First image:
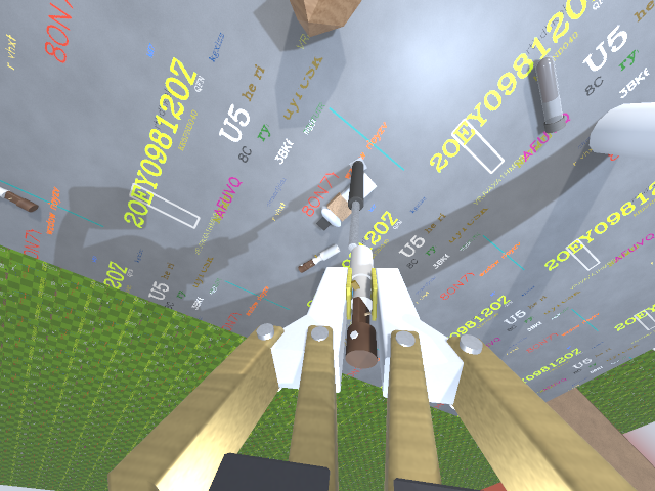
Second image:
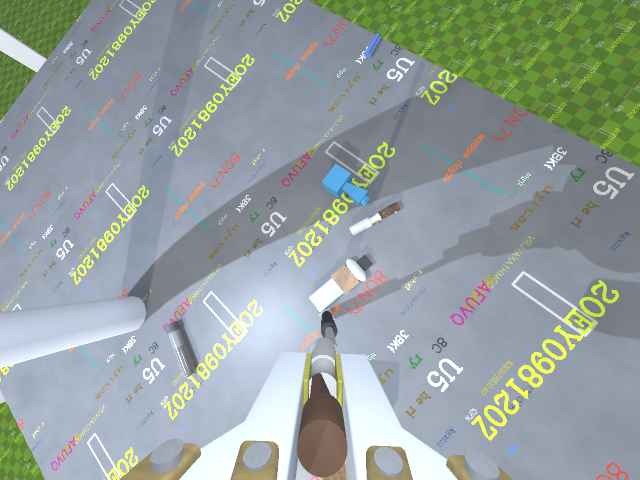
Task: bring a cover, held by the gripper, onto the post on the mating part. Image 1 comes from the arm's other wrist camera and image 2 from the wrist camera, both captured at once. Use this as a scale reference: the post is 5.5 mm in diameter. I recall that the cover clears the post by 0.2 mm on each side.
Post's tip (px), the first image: [353, 247]
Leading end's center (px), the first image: [361, 254]
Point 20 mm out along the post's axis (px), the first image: [351, 272]
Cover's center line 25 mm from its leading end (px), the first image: [361, 286]
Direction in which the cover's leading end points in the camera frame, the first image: [0.13, -0.53, 0.84]
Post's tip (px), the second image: [332, 350]
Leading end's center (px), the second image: [323, 350]
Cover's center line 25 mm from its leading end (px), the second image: [322, 374]
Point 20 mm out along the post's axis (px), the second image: [334, 363]
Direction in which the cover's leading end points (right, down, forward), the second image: [0.02, 0.17, 0.99]
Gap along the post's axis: 5 mm
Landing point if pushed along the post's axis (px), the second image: [323, 348]
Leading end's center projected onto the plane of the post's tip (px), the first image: [361, 248]
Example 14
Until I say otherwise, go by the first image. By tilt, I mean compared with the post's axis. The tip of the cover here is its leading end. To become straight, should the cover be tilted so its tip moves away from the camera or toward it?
It should be tilted so its tip moves toward the camera.
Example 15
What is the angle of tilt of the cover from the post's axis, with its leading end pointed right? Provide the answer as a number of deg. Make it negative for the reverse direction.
-0.1
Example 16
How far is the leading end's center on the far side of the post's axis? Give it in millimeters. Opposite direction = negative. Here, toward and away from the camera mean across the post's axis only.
1
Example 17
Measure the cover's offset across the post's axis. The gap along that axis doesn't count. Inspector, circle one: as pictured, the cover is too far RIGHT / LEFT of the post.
Right
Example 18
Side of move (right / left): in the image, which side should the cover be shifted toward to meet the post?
Left
